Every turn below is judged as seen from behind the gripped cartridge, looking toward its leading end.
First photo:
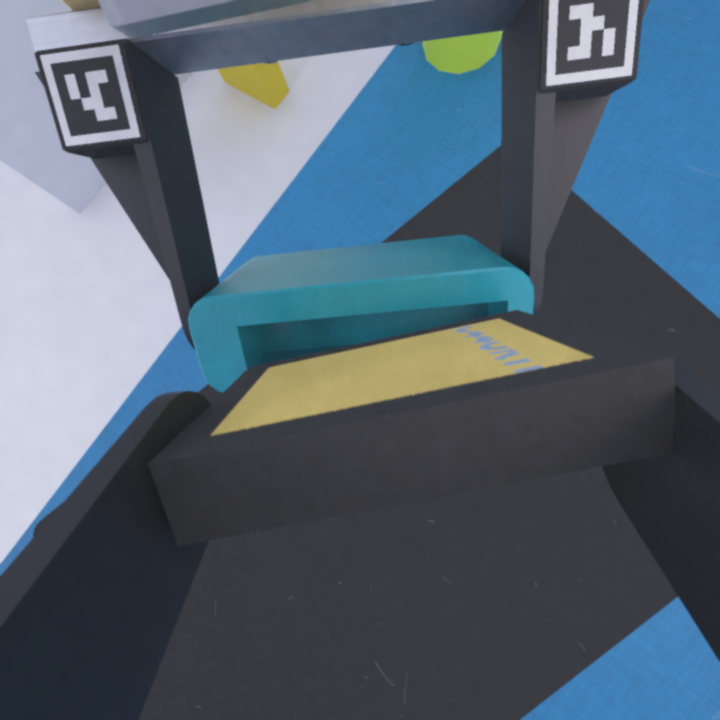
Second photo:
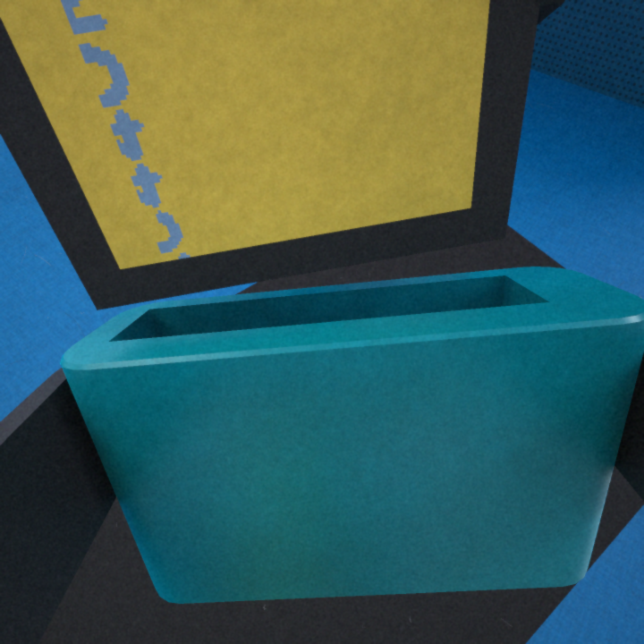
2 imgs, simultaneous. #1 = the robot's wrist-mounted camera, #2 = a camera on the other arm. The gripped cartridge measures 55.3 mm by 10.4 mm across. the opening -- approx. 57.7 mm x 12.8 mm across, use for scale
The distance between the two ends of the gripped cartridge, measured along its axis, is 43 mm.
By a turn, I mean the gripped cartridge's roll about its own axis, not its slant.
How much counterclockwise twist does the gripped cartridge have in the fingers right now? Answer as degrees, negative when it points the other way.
6

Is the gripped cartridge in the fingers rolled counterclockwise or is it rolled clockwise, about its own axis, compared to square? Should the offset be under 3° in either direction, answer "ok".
counterclockwise

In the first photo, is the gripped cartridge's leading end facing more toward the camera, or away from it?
away

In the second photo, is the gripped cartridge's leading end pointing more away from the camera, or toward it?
away
